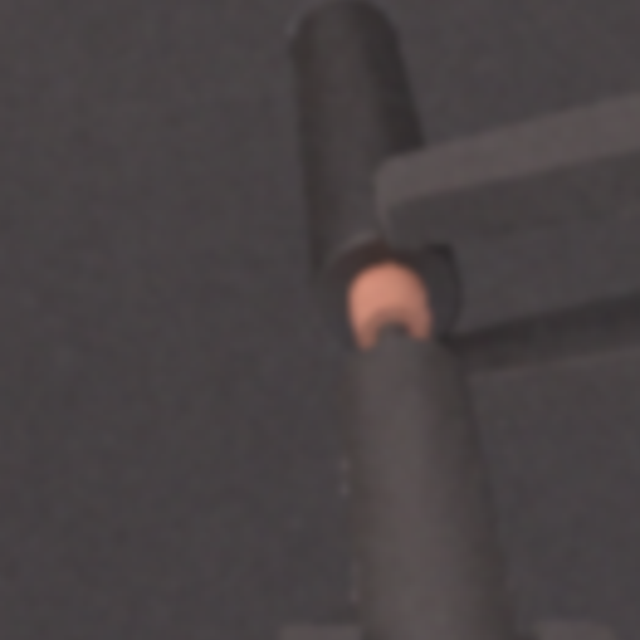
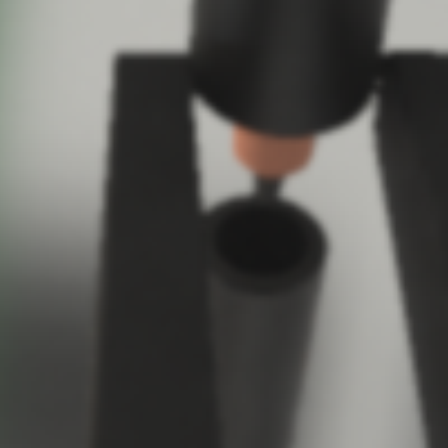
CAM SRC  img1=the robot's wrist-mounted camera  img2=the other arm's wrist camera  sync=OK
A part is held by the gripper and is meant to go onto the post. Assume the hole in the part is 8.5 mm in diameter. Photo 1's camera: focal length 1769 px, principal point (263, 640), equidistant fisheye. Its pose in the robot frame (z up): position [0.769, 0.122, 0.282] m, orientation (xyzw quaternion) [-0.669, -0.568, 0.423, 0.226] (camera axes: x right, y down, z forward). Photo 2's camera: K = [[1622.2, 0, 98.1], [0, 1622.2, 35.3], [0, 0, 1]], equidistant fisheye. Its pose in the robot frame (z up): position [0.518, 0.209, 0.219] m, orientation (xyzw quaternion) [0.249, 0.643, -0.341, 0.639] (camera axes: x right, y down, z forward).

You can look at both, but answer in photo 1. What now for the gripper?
It's lined up and straight, so slide it straight on.
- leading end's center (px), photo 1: (402, 393)
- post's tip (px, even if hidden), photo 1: (397, 361)
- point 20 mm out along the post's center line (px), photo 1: (415, 471)
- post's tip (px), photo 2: (267, 192)
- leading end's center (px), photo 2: (261, 240)
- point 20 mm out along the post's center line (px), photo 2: (248, 338)
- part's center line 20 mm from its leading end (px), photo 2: (242, 377)
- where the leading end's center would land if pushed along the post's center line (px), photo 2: (267, 192)
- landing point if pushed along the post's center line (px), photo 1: (397, 361)
